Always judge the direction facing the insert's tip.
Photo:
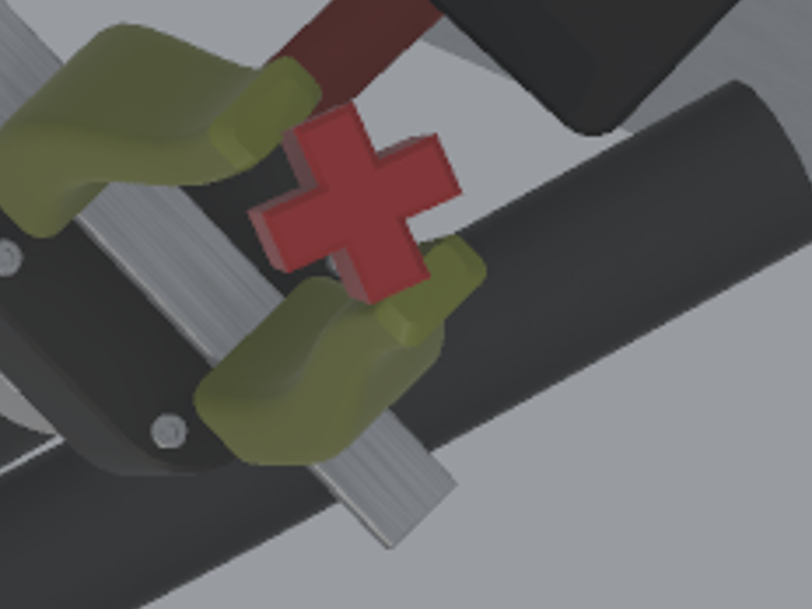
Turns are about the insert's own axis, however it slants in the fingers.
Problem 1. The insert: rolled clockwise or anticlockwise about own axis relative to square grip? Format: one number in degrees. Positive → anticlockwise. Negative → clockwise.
-19
